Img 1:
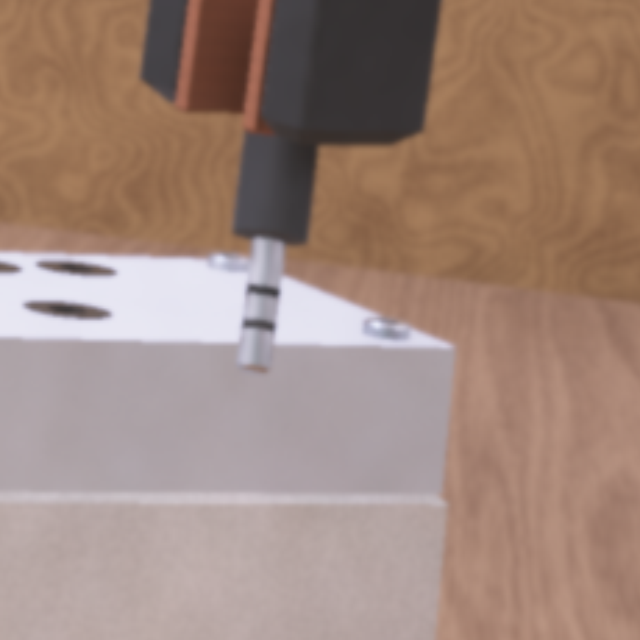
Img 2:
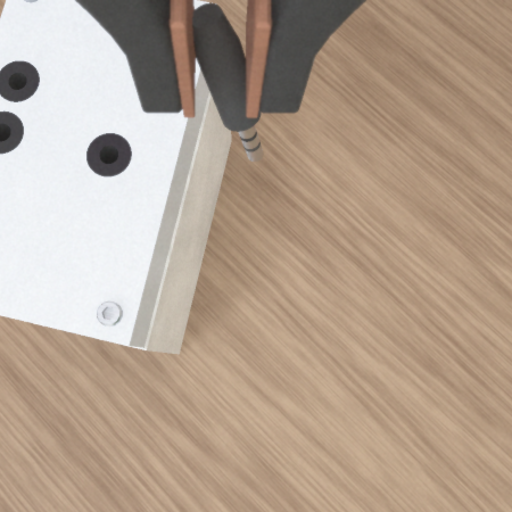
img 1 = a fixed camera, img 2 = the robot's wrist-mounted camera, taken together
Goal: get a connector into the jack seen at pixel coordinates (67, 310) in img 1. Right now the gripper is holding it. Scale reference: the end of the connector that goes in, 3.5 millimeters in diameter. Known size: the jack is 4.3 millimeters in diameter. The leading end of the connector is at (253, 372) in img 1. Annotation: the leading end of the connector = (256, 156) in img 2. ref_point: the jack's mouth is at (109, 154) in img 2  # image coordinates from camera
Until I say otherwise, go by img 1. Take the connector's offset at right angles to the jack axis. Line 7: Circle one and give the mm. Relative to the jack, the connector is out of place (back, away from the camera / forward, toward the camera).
Forward, toward the camera, 25.5 mm
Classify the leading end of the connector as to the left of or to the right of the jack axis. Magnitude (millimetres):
right, 20.0 mm
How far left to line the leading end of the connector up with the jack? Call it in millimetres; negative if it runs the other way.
20.0
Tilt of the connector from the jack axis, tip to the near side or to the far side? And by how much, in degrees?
near side, 18°
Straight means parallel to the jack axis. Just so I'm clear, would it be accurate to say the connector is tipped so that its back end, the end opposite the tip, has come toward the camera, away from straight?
No
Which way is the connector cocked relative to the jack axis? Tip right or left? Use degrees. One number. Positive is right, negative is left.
-2
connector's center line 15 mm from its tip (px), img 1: (270, 227)
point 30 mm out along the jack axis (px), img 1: (91, 43)
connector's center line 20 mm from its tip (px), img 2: (233, 94)
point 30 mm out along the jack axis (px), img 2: (62, 87)
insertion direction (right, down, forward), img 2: [0.05, 0.16, 0.99]
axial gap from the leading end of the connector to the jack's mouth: 0.5 mm
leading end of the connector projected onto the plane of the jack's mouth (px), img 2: (256, 157)
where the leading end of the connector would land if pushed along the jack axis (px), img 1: (252, 377)
